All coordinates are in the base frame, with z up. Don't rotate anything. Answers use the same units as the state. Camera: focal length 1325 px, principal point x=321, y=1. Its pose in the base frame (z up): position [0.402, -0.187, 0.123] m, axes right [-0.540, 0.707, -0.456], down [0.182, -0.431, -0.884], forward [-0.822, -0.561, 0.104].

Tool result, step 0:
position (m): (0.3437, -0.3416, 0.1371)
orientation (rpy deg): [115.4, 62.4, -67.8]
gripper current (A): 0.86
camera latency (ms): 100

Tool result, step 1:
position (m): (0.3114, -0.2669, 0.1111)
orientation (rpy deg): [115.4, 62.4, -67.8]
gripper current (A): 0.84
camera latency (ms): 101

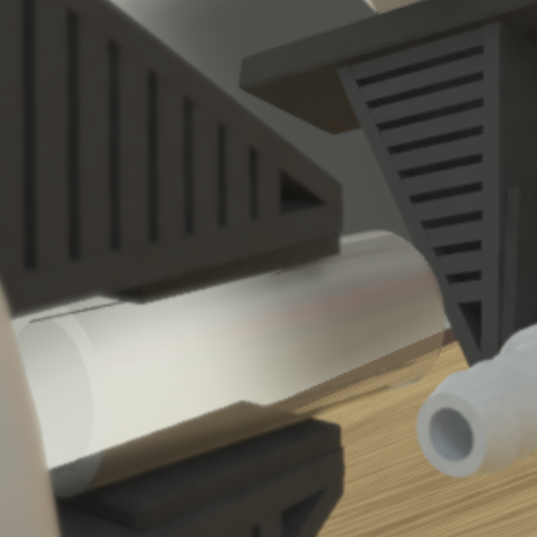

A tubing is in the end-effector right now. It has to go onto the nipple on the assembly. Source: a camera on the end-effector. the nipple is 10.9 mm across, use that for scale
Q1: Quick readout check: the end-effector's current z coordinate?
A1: 0.1111
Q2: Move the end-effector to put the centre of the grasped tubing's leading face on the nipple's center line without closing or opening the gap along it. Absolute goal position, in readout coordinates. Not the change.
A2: (0.3140, -0.2742, 0.0978)
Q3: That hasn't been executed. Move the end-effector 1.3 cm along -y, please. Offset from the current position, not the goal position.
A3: (0.0000, -0.0130, 0.0000)
